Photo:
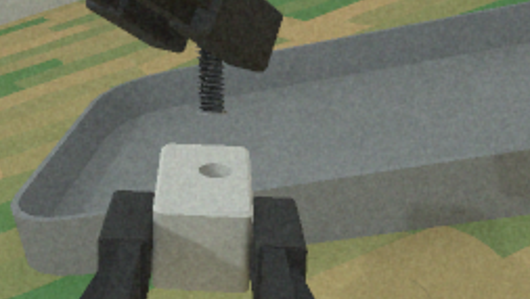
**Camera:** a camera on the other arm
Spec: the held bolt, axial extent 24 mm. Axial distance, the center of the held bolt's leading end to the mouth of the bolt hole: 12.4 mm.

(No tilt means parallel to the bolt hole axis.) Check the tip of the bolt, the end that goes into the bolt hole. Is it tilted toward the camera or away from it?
Toward the camera

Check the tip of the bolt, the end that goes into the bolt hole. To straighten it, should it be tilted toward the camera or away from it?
Away from it

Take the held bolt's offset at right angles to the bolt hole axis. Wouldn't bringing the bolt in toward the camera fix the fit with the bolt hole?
No

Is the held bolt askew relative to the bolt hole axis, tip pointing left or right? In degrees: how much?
right, 3°

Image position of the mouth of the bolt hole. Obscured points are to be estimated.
x=215, y=170

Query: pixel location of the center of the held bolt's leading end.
x=212, y=113

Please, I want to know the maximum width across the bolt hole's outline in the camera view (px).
34 px

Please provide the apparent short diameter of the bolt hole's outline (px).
15 px

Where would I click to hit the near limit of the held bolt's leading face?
x=211, y=114

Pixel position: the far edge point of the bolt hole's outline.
x=215, y=163

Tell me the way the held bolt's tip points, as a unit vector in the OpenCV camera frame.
[0.02, 1.00, -0.05]

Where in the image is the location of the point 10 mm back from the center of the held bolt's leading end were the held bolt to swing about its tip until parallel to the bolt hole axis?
x=213, y=63

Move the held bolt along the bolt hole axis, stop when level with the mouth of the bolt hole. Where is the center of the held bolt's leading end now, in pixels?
x=209, y=174
